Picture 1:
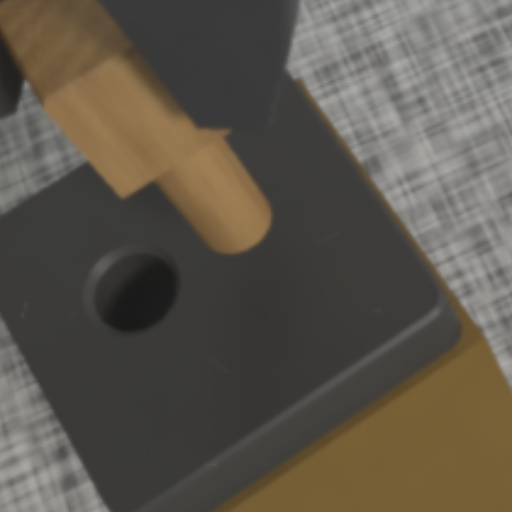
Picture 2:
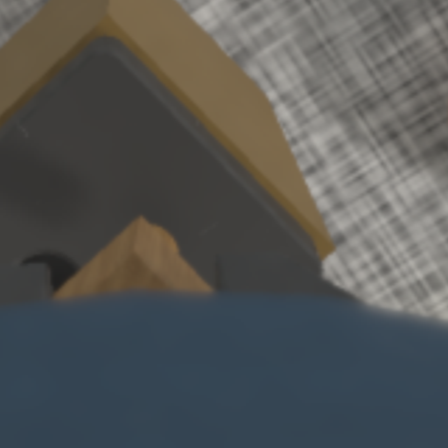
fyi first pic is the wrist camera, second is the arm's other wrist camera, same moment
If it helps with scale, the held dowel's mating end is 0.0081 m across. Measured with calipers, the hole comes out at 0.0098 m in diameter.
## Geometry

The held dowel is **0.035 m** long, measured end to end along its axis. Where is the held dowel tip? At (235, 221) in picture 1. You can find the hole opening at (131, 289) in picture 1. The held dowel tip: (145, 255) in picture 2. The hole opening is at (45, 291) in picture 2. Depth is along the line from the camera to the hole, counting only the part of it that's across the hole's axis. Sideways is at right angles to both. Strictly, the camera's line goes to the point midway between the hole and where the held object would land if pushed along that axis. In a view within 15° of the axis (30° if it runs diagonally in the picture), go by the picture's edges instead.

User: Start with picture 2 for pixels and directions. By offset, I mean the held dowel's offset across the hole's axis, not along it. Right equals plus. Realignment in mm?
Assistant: -13 mm
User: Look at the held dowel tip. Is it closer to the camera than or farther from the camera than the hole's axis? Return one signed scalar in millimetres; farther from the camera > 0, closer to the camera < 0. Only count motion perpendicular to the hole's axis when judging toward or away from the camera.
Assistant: -8
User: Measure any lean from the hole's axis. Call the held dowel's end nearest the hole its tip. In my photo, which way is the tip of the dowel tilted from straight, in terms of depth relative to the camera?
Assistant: Away from the camera
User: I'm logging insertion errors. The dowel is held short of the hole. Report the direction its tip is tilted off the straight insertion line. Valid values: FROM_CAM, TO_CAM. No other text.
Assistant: FROM_CAM
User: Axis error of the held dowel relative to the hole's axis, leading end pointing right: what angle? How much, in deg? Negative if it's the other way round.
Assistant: 3.2
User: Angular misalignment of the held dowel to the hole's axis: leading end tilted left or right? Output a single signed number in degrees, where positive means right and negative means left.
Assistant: 3.2
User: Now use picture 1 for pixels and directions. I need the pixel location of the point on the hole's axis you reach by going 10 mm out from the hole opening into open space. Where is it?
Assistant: (90, 253)
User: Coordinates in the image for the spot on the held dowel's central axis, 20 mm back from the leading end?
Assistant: (155, 114)
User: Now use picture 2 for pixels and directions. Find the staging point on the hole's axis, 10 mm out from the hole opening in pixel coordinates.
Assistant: (40, 318)
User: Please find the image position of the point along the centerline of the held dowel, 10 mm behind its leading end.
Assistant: (142, 275)
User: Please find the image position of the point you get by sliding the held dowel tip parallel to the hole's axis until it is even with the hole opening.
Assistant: (145, 240)
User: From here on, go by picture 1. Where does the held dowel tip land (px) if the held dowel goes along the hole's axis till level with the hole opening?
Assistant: (254, 244)
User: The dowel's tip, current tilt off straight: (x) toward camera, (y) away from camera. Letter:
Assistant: x
